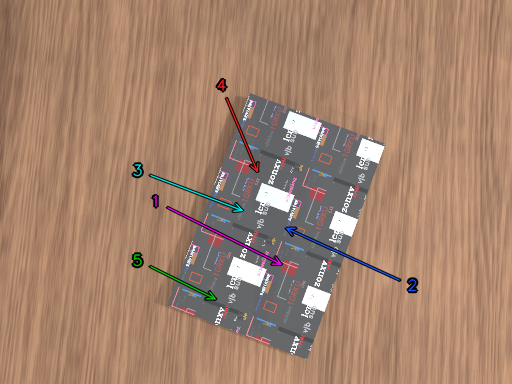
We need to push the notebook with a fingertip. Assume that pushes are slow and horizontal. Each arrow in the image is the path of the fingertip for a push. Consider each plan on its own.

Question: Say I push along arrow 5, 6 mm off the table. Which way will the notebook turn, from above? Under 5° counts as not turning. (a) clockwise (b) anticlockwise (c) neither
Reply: b

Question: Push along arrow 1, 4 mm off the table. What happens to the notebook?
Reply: It slides, and turns counterclockwise by about 30° (seen from above).

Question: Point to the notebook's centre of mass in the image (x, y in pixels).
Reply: [277, 223]
